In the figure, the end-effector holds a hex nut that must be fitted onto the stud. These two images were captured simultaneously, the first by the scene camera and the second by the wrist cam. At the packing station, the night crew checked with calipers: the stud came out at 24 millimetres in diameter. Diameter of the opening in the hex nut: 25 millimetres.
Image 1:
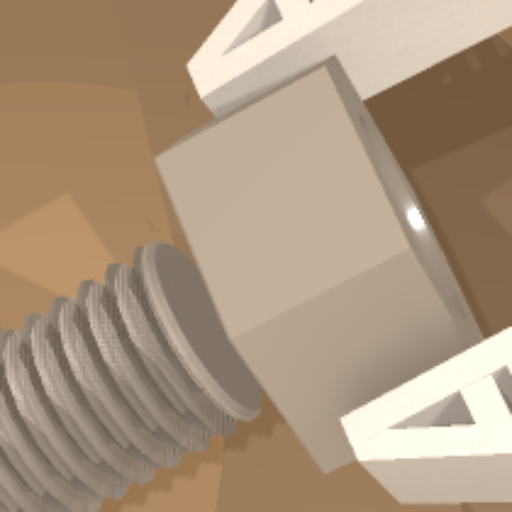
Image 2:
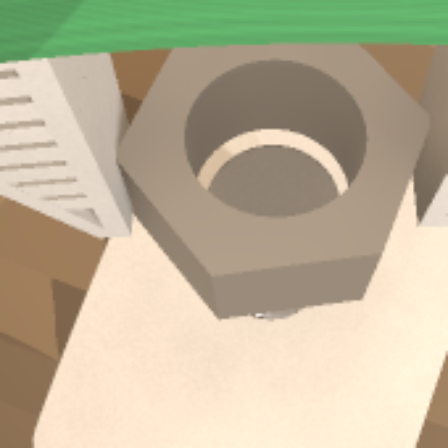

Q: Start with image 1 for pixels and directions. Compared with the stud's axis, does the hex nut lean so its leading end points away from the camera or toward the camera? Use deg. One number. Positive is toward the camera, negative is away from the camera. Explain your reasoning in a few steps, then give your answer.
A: If it were straight, the hex nut would be seen about 76° from end-on
It's seen about 80° from end-on
Its back end leans 80 - 76 = 4° away from the camera, so its leading end points toward the camera
So: 4
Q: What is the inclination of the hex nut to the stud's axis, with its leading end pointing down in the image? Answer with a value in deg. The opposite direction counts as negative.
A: -4
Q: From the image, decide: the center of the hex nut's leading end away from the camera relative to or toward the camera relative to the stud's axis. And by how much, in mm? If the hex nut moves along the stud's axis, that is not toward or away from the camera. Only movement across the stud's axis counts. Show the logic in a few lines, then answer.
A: Image 1: leading end at (248, 300), stud at (209, 326)
Image 2: leading end at (272, 196), stud at (273, 206)
Let g be the gap along the axis, d the offset away from image 1's camera, and s the offset downward in image 1
s ≈ -0.3 mm
In image 1 it looks 5.3 mm out along the axis: 0.96 g + 0.27 d = 5.3
In image 2 it looks 1.6 mm out along the axis: 0.32 g + 0.78 d + 0.53 s = 1.6
Solving: g = 5.5 mm, d = 0.0 mm
So: 0.0 mm
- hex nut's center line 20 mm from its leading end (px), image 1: (408, 217)
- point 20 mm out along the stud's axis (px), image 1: (360, 236)
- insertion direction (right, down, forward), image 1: [-0.82, 0.49, 0.29]
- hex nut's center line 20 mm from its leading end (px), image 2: (275, 135)
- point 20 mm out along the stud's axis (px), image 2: (274, 161)
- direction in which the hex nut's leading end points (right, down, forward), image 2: [-0.08, 0.21, 0.97]
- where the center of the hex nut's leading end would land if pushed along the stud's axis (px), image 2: (271, 207)
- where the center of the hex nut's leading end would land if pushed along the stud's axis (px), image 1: (208, 324)
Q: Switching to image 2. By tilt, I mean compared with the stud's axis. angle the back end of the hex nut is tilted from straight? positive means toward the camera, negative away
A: -6°
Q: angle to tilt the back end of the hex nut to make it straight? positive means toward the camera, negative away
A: +6°
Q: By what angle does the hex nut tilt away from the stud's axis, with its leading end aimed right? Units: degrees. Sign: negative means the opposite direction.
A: -1
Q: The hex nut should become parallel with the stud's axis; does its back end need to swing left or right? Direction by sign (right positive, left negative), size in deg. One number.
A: -1
